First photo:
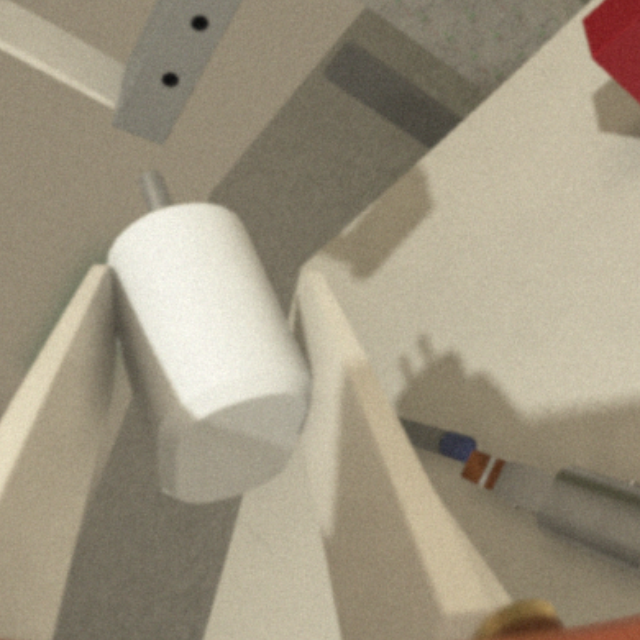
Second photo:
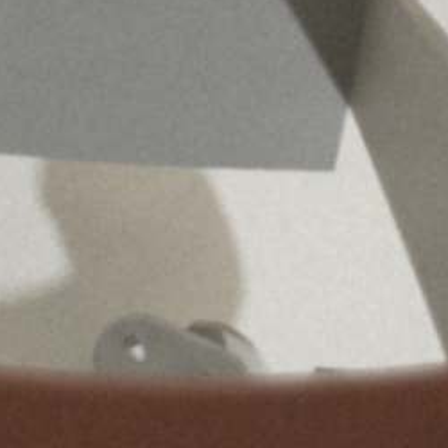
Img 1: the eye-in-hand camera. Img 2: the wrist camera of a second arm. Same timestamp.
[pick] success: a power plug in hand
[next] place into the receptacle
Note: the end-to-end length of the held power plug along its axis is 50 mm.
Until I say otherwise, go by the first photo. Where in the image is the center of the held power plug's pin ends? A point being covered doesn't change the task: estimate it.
(150, 214)
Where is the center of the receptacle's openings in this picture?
(184, 52)
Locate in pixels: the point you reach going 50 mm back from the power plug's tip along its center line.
(237, 453)
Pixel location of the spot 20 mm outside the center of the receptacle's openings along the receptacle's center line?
(180, 89)
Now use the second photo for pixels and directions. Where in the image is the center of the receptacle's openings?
(179, 129)
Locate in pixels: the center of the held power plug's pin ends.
(169, 359)
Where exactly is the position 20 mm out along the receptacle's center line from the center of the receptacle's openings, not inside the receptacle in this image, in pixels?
(177, 209)
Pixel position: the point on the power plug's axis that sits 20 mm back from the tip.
(171, 373)
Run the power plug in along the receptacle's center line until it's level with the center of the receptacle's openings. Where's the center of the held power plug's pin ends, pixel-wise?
(176, 143)
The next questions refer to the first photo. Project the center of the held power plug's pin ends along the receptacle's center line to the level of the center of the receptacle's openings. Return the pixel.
(172, 48)
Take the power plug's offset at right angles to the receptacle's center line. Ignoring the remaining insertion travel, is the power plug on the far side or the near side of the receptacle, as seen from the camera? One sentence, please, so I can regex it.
It is on the near side.
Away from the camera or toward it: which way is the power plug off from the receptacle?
toward
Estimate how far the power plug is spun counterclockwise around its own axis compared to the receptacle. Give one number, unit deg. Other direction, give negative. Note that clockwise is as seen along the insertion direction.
24.2
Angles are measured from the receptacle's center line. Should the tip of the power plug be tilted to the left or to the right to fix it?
The tip should be tilted to the right.
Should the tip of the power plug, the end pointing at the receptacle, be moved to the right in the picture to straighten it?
Yes
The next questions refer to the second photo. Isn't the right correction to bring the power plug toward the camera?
No
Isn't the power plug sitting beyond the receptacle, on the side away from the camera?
No
